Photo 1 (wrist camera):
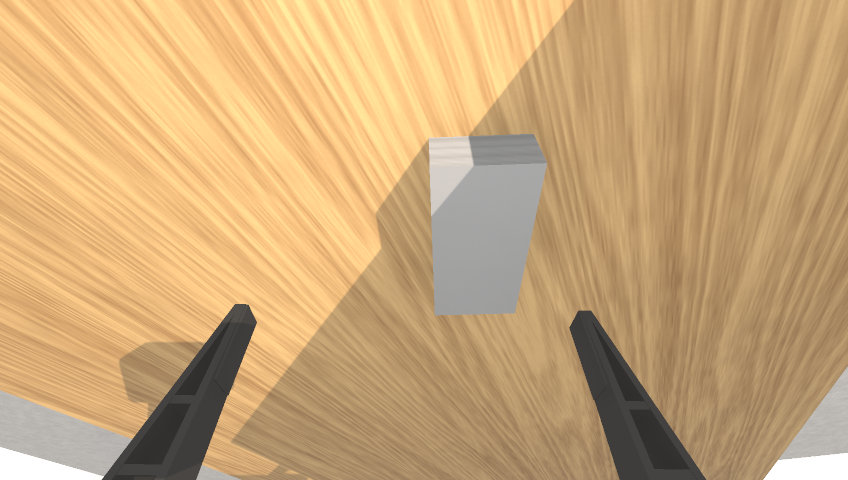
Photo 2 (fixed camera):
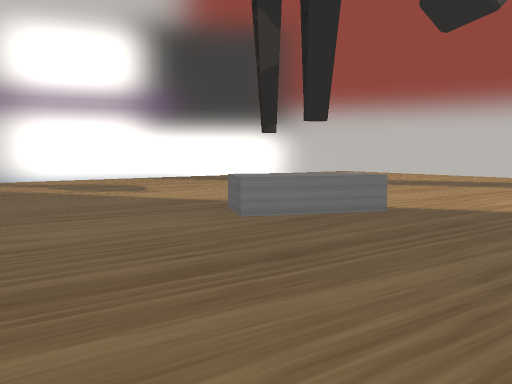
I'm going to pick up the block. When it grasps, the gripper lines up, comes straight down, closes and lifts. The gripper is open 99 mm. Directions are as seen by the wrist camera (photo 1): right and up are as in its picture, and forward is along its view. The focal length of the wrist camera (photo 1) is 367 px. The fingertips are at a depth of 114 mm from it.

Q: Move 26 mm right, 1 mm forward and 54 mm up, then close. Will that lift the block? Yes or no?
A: Yes

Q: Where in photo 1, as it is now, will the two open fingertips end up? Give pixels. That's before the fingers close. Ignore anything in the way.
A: (337, 138) and (654, 147)
